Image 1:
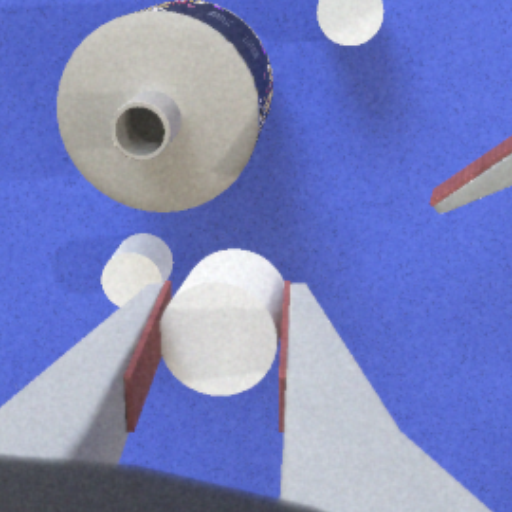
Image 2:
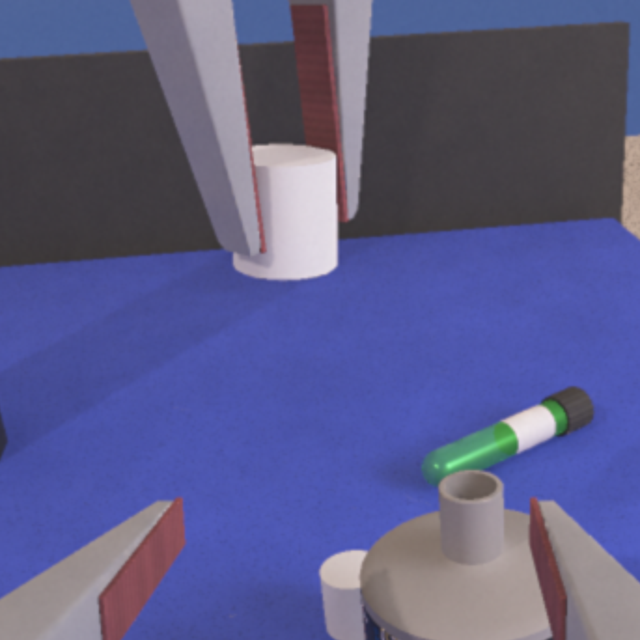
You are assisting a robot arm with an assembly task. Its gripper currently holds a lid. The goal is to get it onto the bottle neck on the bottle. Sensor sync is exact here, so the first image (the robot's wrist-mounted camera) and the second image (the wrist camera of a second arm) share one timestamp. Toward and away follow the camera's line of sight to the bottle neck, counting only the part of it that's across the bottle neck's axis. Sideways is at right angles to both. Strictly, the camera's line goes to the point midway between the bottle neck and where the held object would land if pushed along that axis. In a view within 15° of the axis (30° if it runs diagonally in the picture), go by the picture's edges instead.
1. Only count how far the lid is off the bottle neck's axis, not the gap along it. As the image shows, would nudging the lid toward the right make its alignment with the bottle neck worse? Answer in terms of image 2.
No
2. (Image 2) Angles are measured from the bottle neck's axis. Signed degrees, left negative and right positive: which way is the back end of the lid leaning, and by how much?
+4°
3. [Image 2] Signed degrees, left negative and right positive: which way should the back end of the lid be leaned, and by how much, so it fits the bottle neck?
-4°
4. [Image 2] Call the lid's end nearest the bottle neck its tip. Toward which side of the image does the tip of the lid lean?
Left
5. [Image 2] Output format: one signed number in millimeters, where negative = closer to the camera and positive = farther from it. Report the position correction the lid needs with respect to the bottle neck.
7
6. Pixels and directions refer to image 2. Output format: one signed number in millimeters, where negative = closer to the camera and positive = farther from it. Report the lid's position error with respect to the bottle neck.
-7
